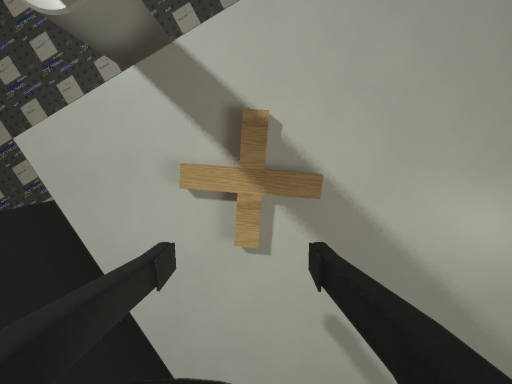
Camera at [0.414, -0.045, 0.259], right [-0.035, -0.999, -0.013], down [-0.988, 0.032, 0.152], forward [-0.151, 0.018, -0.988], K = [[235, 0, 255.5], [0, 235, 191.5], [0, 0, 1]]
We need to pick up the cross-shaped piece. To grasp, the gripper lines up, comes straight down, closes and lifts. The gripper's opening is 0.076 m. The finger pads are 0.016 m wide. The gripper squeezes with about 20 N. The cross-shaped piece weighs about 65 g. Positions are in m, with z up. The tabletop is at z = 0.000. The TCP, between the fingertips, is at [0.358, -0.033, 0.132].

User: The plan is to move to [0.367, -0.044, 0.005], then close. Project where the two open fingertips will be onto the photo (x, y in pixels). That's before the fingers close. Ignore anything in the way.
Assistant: [225, 199] and [294, 198]

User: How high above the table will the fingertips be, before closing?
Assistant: 0.005 m

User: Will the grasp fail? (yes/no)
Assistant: yes

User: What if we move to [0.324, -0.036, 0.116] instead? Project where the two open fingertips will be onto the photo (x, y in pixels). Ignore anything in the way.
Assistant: [193, 293] and [307, 294]

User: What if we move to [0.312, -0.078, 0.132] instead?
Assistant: [255, 324] and [383, 325]
